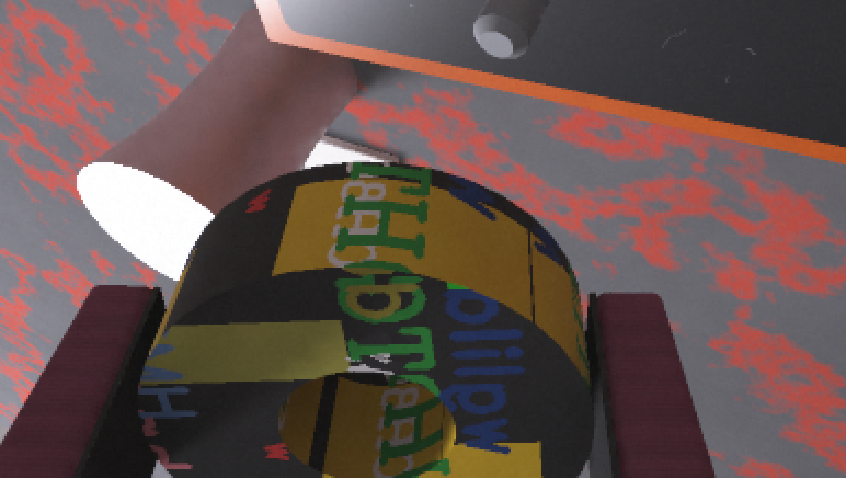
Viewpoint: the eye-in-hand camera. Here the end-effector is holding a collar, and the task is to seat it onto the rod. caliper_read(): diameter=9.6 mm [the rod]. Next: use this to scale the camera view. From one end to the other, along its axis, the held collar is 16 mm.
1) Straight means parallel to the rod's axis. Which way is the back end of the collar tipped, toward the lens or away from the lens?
Toward the lens

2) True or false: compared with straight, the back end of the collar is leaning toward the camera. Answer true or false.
true

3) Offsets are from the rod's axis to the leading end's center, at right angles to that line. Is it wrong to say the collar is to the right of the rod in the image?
No

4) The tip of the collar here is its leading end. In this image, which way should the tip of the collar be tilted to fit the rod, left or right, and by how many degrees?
Right, 15 degrees

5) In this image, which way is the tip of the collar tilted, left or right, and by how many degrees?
Left, 15 degrees

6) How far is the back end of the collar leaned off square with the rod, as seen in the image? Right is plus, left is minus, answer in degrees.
15°

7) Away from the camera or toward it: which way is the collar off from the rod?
away

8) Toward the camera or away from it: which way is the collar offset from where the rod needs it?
Away
